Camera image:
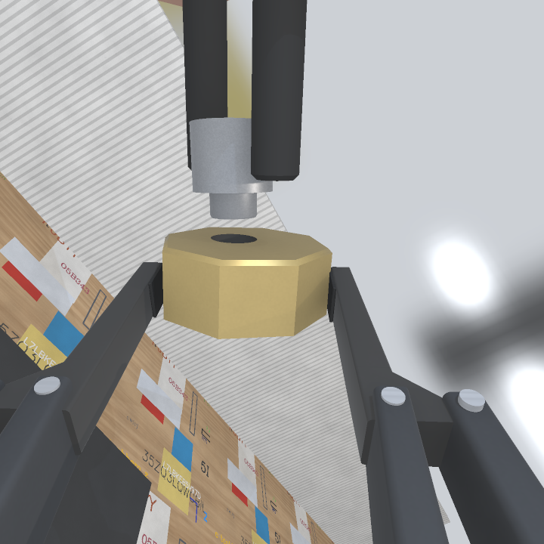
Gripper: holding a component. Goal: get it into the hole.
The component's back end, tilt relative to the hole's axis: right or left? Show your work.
Tip at (233, 216)
20 mm back along its center line: (232, 154)
If it were straight, that would be at (235, 154)
The difference has a component of 3.4 px left
At about 3.16 px/mm, that's 3.4 / 3.16 = 1.1 mm
Its back end leans asin(1.1 / 20) = 3° that way, so its tip points right
Answer: left
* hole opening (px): (234, 238)
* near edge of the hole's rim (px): (233, 243)
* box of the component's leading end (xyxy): [211, 214, 255, 219]
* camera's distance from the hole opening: 13.8 cm
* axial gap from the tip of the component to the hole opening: 7.4 mm
